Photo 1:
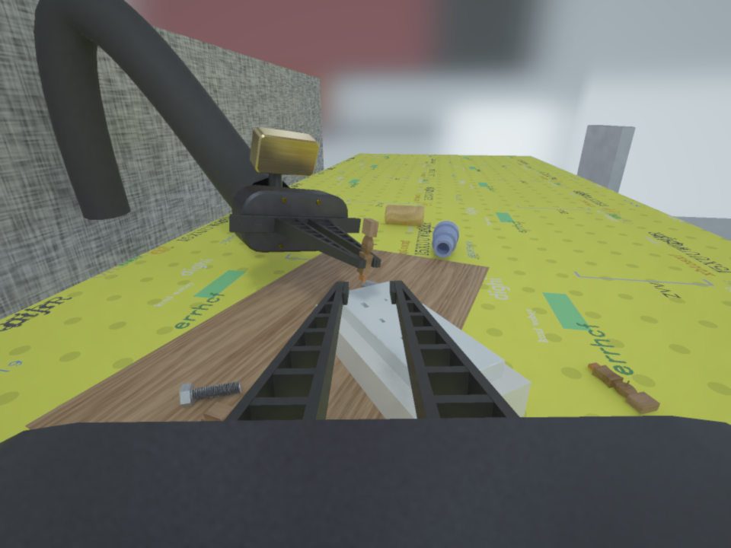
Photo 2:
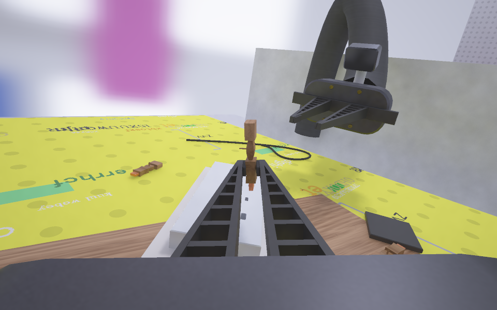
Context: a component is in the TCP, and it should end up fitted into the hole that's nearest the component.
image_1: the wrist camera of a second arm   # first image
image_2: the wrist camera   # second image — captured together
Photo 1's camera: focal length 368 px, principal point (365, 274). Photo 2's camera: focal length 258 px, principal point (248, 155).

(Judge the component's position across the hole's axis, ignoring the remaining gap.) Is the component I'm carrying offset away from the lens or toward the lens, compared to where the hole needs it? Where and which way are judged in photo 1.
It's offset toward the lens.
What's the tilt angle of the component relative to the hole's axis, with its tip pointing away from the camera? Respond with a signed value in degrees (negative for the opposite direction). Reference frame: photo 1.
-5
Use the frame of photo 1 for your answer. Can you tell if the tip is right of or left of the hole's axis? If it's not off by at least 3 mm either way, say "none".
none
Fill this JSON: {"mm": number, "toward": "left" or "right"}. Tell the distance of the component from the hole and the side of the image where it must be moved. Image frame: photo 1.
{"mm": 2, "toward": "right"}
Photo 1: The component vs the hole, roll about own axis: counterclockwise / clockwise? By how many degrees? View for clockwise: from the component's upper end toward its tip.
Unclear from this view: probably between 15° clockwise and 19° counterclockwise. I'd look again from closer, or from another side.
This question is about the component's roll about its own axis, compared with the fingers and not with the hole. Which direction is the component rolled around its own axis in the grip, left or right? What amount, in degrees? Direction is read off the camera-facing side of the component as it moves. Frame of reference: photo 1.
Unclear from this view: probably between 29° left and 5° right. I'd look again from closer, or from another side.
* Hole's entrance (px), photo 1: (364, 305)
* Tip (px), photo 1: (362, 280)
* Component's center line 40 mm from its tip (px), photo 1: (370, 225)
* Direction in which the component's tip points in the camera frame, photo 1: [-0.14, 0.94, 0.31]
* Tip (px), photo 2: (251, 188)
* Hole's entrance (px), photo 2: (243, 216)
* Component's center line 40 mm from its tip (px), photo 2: (250, 127)
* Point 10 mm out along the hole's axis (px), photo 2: (245, 202)
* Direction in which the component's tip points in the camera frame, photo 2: [0.02, 0.95, 0.30]
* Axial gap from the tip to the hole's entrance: 0.020 m
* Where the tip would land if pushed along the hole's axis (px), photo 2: (246, 216)
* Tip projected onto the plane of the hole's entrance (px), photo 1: (362, 306)
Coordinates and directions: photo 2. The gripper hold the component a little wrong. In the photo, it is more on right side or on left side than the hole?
Right side
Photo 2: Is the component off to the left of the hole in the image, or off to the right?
It's off to the right.
